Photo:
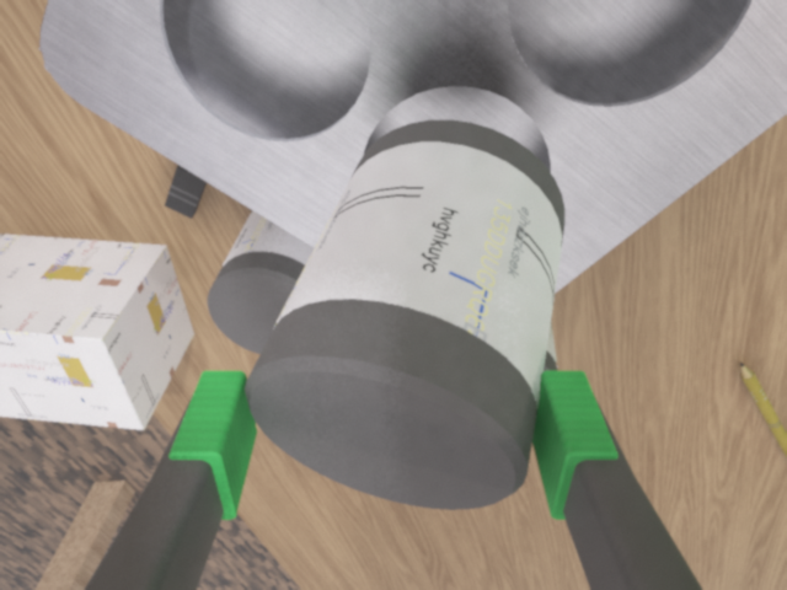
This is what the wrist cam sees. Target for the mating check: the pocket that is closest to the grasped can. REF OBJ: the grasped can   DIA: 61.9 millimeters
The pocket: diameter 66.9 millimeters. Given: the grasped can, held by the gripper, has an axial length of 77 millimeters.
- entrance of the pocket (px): [454, 179]
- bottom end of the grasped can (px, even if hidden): [456, 208]
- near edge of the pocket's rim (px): [459, 86]
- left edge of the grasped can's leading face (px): [362, 192]
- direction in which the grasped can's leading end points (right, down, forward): [0.28, -0.75, 0.60]
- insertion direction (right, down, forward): [0.11, -0.65, 0.75]
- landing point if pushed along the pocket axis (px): [459, 147]
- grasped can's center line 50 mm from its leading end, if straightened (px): [449, 327]

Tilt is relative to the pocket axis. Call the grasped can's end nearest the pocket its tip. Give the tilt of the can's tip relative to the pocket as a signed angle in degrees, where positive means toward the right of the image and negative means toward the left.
+10.2°

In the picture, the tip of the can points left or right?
right

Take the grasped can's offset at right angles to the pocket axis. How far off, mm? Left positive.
-1 mm

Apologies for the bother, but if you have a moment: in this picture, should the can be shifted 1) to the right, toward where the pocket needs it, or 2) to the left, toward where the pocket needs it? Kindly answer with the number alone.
2

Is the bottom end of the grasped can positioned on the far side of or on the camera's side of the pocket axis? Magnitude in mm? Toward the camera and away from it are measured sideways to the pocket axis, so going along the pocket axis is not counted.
camera's side, 12 mm

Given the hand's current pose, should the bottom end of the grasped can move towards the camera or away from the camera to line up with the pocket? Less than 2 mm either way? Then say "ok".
away

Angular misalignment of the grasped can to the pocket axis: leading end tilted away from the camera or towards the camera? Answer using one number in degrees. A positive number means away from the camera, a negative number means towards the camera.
-10.0

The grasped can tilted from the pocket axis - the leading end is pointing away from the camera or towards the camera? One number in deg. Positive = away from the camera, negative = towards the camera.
-10.0
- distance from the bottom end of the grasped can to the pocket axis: 12 mm
